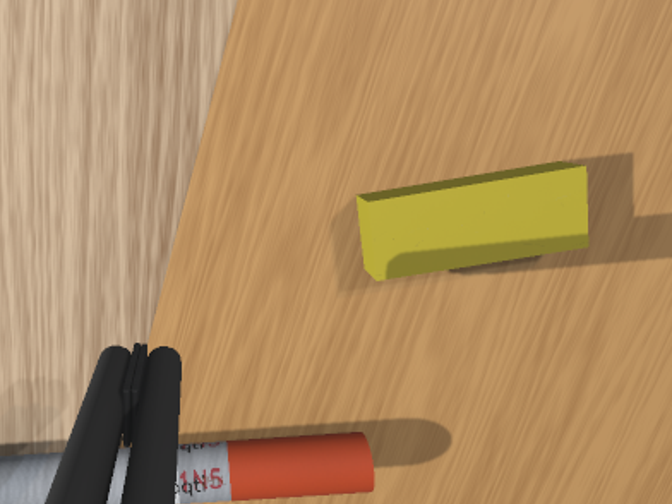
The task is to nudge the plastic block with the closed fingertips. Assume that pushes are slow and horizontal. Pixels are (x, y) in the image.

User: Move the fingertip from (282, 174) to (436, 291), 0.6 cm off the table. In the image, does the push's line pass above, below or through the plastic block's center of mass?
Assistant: Below it

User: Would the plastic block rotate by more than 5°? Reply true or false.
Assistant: true
